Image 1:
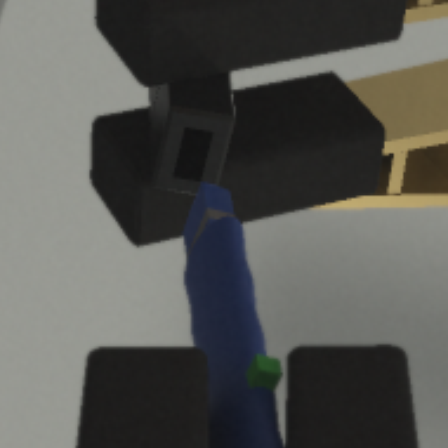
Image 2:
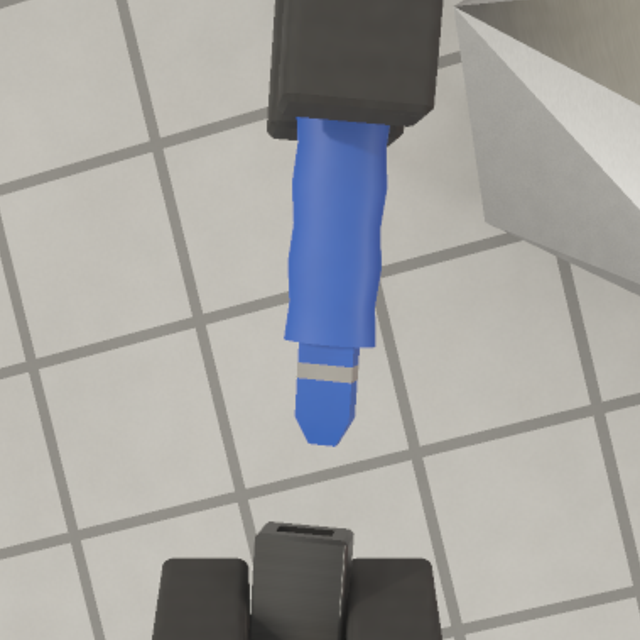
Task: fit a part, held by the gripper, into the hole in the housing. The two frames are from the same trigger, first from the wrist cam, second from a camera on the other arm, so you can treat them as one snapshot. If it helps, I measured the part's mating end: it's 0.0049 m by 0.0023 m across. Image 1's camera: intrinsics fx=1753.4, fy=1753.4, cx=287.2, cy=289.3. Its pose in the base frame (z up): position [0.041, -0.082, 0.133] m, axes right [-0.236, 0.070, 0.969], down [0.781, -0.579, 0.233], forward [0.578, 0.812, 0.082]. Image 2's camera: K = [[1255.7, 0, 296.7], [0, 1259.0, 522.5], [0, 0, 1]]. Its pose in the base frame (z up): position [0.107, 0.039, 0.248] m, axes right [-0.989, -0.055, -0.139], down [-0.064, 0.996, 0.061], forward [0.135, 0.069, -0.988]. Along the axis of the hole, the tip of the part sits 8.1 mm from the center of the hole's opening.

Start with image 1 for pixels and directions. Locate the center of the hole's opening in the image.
[193, 154]

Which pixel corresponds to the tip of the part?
[203, 195]

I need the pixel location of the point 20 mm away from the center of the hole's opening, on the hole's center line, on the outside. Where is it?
[201, 289]

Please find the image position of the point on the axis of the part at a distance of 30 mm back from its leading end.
[243, 434]

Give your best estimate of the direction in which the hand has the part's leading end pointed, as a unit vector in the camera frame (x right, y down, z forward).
[-0.13, -0.59, 0.80]

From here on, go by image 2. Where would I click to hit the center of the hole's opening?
[305, 530]

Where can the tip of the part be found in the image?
[323, 444]

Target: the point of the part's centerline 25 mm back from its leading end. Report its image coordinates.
[341, 152]

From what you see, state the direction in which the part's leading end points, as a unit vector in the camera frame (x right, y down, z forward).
[-0.06, 0.96, 0.27]

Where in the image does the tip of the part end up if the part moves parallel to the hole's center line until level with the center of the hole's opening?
[317, 532]

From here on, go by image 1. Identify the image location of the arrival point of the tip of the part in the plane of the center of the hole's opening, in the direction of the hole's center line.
[199, 144]

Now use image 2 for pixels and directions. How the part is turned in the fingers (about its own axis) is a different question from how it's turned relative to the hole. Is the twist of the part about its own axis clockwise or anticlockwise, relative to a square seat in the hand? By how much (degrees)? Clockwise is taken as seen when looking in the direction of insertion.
clockwise, 21°

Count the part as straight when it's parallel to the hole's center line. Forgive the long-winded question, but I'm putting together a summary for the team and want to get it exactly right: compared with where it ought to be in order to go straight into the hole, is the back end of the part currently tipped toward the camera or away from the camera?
Toward

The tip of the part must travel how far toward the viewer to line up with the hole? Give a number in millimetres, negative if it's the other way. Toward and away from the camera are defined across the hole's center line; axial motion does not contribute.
-0.5

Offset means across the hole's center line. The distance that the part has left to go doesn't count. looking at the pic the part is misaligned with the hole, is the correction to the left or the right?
to the left

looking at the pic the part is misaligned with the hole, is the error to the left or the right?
to the right
